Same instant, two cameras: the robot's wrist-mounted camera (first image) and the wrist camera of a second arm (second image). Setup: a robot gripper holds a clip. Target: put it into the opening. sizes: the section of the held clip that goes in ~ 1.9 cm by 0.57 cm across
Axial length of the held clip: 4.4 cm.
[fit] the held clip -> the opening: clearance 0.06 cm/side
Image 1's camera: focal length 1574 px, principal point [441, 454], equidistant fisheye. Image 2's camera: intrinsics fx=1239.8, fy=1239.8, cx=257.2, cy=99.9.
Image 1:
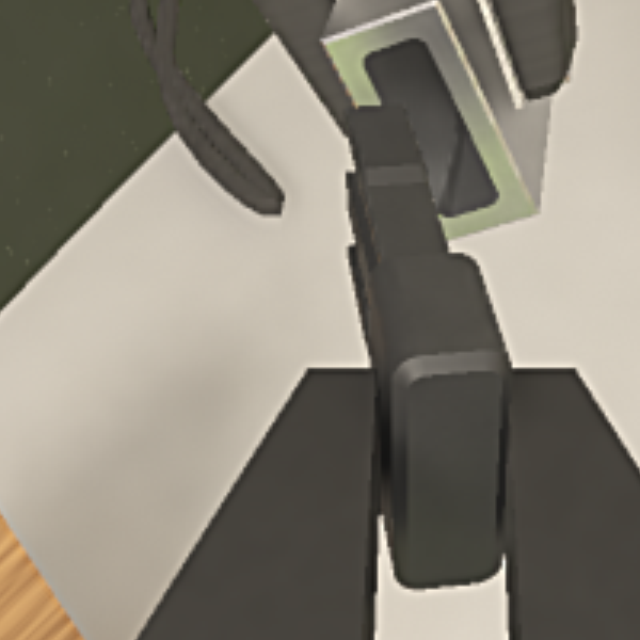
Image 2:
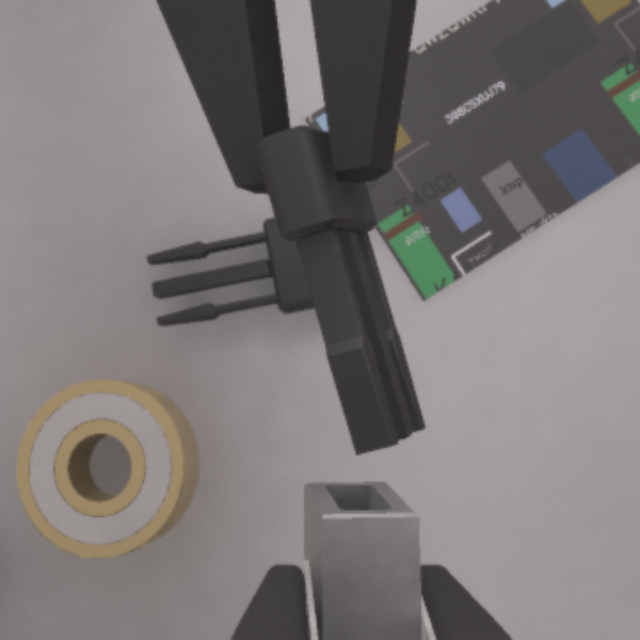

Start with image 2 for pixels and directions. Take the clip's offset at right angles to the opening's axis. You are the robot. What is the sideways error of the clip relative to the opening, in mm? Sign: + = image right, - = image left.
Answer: +5 mm

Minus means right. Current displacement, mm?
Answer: -5 mm

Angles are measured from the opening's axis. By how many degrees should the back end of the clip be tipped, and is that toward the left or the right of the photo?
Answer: 15°, toward the right.

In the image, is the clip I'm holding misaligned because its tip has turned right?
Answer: Yes

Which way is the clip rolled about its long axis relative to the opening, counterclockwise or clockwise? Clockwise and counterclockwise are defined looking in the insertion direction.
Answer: Clockwise

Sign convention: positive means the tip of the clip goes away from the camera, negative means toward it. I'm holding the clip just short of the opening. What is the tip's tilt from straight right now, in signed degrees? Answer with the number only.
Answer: -3

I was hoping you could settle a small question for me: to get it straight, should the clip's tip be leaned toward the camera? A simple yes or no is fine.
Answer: No

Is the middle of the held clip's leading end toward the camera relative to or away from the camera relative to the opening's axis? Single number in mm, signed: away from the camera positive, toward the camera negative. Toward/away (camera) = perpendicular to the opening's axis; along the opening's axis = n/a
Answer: 1

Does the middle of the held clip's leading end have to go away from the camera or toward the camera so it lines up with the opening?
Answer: Toward

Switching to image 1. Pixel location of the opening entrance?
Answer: [432, 130]

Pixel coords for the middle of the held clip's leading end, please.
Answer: [375, 183]

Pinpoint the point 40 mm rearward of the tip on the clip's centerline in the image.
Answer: [443, 450]

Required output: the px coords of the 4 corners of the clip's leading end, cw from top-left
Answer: [343, 107], [404, 103], [404, 256], [347, 260]

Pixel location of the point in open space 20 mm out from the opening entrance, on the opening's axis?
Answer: [406, 242]

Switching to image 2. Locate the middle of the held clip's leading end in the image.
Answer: [392, 441]

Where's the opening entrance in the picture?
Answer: [357, 496]

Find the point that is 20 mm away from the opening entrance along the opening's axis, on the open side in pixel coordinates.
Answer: [354, 348]

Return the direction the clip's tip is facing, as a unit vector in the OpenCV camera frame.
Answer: [0.27, 0.94, -0.22]

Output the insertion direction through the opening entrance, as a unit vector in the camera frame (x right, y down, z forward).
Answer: [0.01, 0.99, -0.15]

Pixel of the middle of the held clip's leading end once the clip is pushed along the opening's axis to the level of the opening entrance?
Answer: [393, 496]

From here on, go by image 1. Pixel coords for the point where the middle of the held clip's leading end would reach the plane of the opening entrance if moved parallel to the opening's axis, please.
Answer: [385, 145]

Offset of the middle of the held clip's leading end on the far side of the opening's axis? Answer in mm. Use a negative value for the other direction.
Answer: 3
